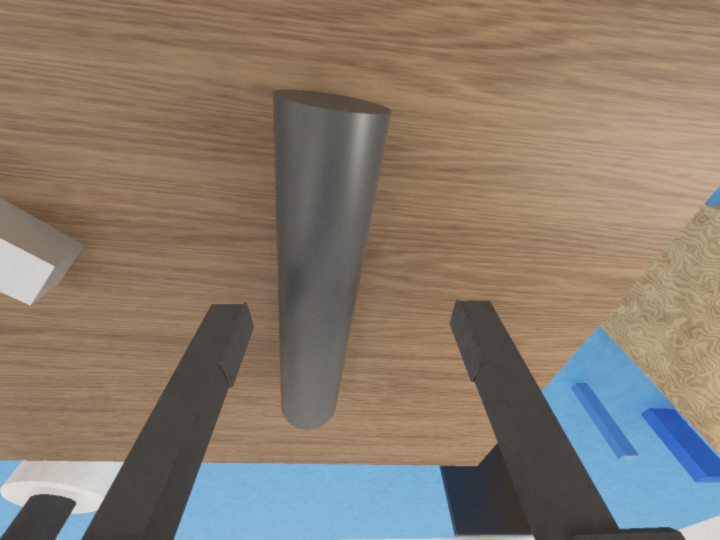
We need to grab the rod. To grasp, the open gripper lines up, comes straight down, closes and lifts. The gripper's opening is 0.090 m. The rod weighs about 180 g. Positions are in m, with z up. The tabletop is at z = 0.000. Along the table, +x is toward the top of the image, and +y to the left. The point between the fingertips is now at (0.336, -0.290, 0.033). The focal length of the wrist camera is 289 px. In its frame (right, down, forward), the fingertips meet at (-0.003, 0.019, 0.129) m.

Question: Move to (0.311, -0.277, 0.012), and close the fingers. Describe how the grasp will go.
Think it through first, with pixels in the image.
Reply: Open fingertips: (248, 320) and (411, 318)
Their height above the table: 0.012 m
Way in: clear.
The fingers overlap it by 0.025 m from their tips.
Width at the pads: 0.038 m
Once gripped, the pads press on it about 5° from head-on.
Weight: about 180 g
Center of mass: (317, 306), 0.016 m horizontally from the middle of where it's gripped
The pads can hold that.
Answer: It's held firmly, and lifts cleanly.

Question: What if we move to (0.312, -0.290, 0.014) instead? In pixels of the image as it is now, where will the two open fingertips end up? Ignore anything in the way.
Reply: (270, 320) and (434, 318)

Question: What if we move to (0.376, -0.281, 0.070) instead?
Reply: (142, 310) and (489, 305)
